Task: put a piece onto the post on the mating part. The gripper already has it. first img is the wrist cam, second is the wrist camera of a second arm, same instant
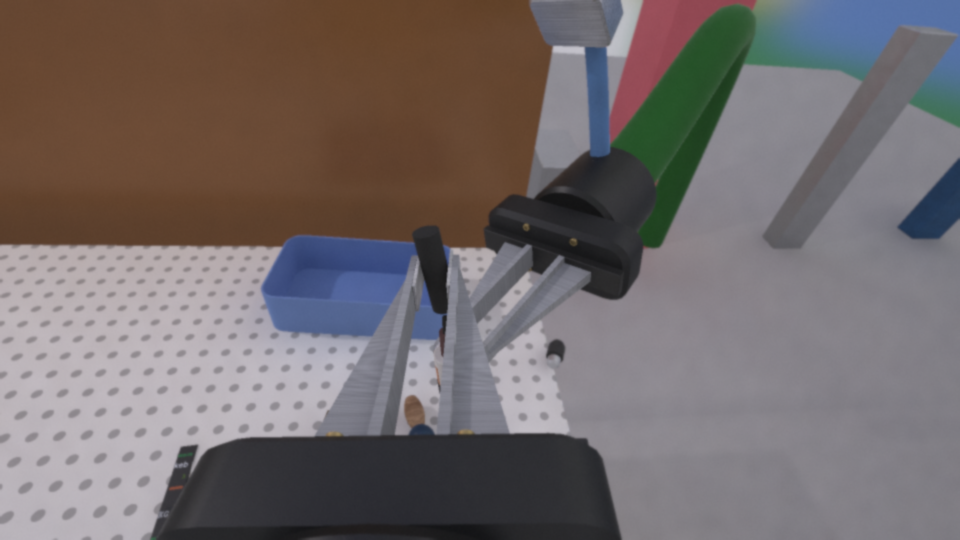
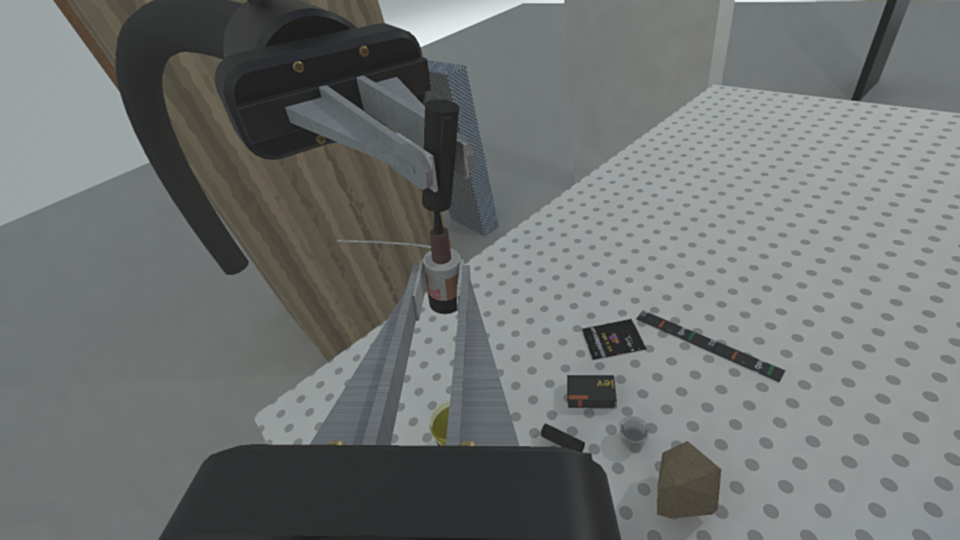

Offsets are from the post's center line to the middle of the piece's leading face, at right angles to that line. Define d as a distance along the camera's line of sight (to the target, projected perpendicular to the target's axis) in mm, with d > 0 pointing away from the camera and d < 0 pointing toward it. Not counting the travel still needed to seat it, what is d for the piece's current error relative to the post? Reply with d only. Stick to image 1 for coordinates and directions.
1.2

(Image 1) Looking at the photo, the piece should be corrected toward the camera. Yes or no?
Yes

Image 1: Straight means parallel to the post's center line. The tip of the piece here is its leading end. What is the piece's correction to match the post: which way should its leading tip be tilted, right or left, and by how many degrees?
Left, 5.7 degrees

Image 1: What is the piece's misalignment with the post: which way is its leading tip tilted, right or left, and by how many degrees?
Right, 5.7 degrees
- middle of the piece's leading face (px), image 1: (444, 306)
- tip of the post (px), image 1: (444, 316)
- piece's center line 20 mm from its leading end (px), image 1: (435, 271)
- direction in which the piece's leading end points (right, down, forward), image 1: [0.16, 0.84, 0.51]
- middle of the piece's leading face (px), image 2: (436, 204)
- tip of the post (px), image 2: (436, 212)
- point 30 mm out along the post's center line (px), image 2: (429, 146)
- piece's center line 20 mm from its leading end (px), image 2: (439, 159)
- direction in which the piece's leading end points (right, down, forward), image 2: [-0.11, 0.75, 0.65]
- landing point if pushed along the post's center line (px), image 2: (437, 214)
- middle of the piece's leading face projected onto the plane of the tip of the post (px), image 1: (445, 314)

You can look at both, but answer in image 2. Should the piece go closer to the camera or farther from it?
Farther

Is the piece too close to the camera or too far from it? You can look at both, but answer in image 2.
Too close
